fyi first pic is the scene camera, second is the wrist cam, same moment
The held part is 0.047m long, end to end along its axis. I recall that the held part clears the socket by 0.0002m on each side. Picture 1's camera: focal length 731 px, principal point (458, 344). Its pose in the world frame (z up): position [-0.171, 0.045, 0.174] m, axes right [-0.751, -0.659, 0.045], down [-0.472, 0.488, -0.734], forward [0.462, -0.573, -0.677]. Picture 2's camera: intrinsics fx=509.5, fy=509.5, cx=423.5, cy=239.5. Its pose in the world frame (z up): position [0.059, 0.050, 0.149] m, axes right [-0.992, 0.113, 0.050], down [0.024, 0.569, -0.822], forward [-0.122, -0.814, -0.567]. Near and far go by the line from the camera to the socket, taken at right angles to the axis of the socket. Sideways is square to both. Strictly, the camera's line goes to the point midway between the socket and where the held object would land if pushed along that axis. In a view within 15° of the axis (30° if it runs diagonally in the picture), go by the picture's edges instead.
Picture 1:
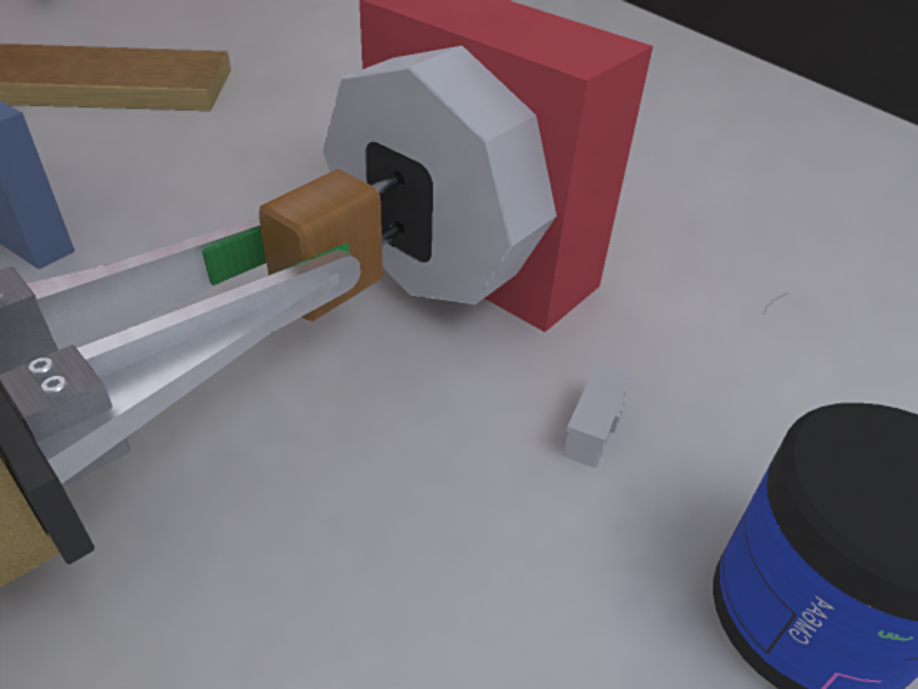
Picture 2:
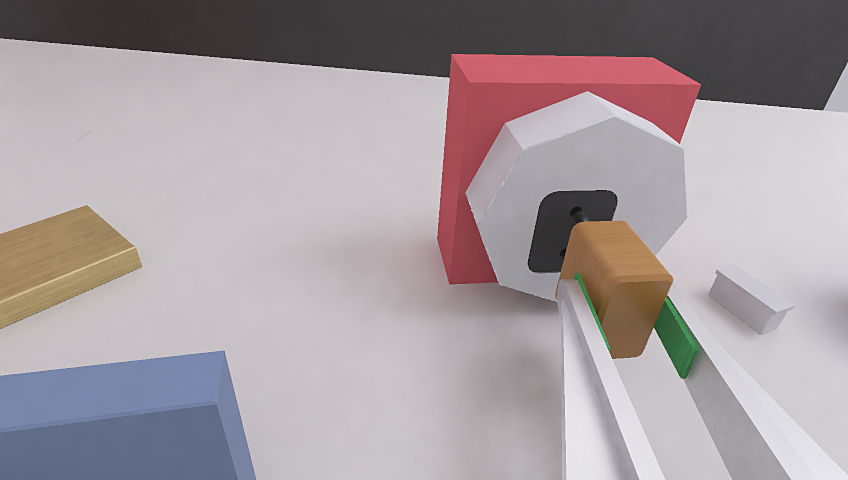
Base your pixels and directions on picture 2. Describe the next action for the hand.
It's lined up and straight, so slide it straight in.

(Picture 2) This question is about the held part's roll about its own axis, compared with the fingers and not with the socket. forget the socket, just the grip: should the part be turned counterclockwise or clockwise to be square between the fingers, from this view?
counterclockwise

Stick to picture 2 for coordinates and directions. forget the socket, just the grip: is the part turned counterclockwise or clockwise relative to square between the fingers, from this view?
clockwise

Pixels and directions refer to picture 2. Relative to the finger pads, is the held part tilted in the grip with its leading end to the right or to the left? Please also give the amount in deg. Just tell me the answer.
7° left
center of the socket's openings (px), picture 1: (398, 204)
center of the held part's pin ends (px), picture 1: (394, 206)
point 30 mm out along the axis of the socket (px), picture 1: (331, 241)
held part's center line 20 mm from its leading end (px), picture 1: (350, 230)
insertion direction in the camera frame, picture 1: [0.65, -0.50, 0.58]
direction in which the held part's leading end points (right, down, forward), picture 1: [0.65, -0.50, 0.58]
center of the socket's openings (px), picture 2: (571, 233)
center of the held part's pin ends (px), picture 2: (573, 236)
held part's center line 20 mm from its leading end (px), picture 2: (594, 269)
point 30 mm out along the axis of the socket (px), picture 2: (603, 283)
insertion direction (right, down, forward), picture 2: [-0.13, -0.57, 0.81]
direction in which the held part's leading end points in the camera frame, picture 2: [-0.13, -0.57, 0.81]
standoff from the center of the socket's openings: 2.0 mm
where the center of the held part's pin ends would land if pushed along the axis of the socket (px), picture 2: (571, 233)
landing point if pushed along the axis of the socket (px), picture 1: (398, 204)
